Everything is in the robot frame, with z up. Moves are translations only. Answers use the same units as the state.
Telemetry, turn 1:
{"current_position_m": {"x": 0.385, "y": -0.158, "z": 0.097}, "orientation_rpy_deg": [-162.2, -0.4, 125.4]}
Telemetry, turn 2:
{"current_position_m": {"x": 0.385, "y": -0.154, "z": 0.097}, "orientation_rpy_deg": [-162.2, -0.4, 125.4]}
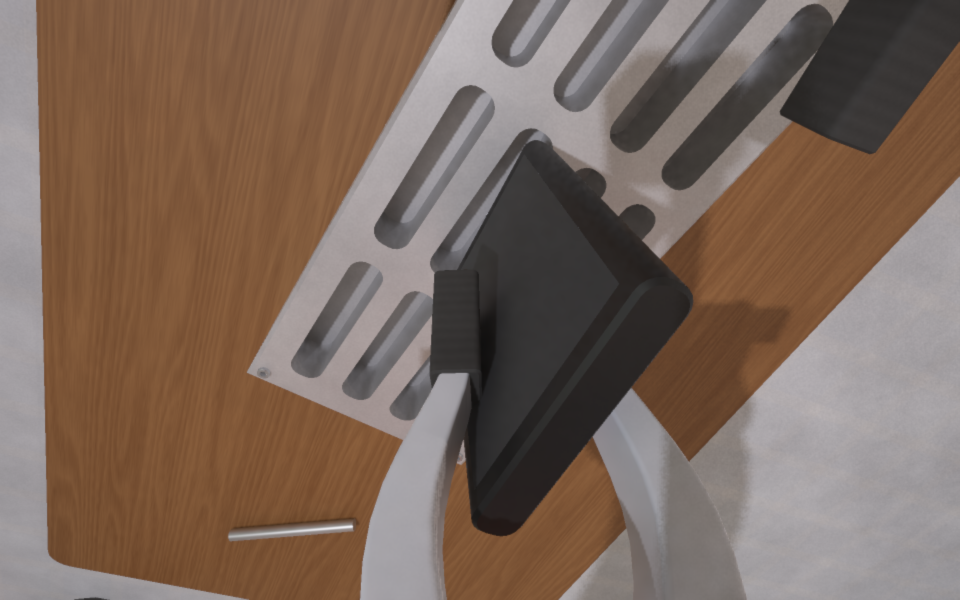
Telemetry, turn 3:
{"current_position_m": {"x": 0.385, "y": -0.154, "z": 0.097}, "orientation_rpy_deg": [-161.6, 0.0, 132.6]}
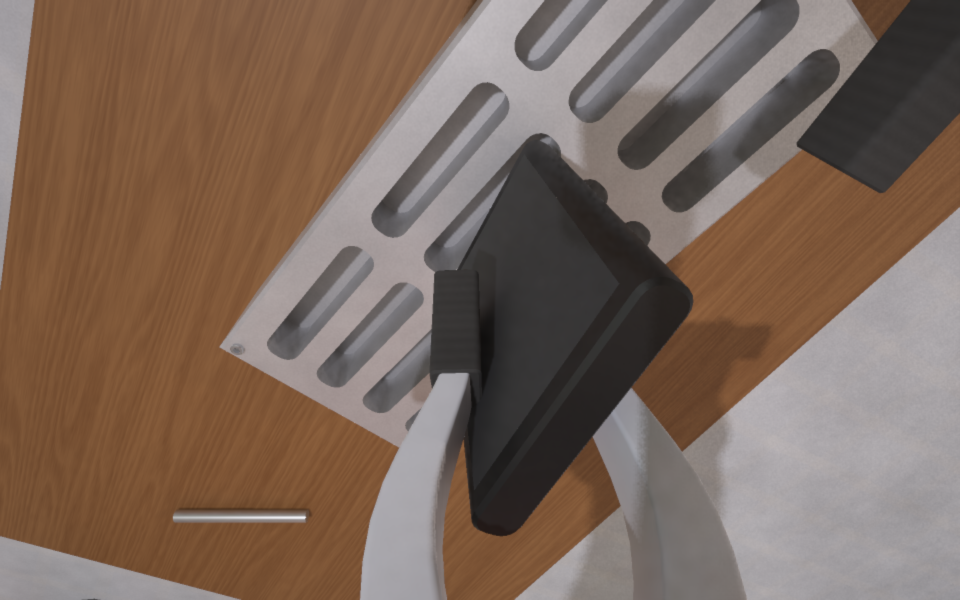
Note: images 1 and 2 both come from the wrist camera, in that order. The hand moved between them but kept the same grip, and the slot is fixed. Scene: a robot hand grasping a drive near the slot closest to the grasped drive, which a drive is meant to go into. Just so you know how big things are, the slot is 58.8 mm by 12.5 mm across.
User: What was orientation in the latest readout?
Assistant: [-161.6, 0.0, 132.6]
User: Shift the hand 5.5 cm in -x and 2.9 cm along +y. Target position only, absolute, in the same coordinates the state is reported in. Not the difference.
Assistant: {"x": 0.330, "y": -0.125, "z": 0.097}
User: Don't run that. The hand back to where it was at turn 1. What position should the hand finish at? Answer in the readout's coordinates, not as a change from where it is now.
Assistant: {"x": 0.385, "y": -0.158, "z": 0.097}
